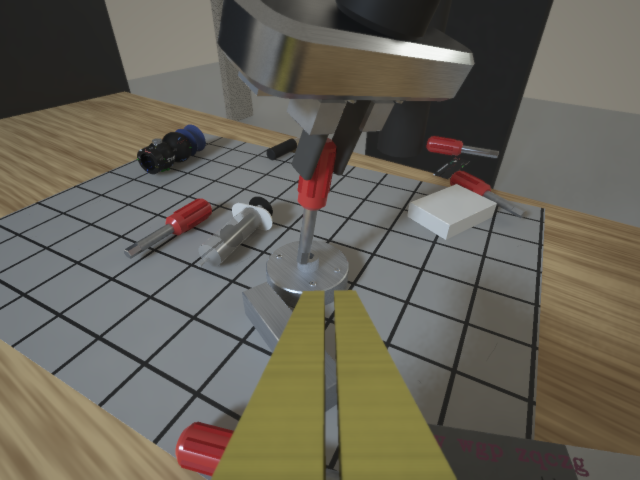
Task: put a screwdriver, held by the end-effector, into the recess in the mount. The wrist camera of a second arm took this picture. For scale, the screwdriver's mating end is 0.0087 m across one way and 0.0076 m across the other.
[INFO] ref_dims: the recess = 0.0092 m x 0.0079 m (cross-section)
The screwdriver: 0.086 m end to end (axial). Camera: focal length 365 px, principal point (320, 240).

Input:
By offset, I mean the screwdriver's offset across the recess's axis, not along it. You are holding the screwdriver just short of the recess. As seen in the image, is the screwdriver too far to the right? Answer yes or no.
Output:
No
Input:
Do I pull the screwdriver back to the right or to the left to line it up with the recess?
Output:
right
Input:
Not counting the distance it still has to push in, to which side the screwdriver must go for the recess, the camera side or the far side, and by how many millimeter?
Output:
To the far side, 8.3 mm.
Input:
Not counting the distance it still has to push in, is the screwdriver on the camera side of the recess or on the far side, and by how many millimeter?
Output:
On the camera side, 8.3 mm.
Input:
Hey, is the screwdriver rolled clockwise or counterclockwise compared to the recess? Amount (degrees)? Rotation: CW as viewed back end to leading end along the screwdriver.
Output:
Unclear from this view: somewhere between 27.0° clockwise and 4.0° counterclockwise. A closer look or another angle would help.
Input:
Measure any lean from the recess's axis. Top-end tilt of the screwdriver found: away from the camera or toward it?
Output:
The top end is tilted 5.2° away from the camera.
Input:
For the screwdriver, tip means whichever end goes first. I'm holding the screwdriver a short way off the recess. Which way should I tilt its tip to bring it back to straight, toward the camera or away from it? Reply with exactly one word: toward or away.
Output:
away
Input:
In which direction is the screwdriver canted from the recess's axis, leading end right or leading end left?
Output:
Left
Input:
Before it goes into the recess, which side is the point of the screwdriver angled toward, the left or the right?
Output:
It's angled toward the left.
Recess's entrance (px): (308, 255)
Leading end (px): (302, 261)
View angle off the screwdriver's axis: 56.3°
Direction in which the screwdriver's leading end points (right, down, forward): [-0.15, 0.85, 0.50]
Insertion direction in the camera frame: [-0.01, 0.81, 0.59]
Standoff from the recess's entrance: 1.2 mm
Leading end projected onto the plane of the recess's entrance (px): (302, 263)
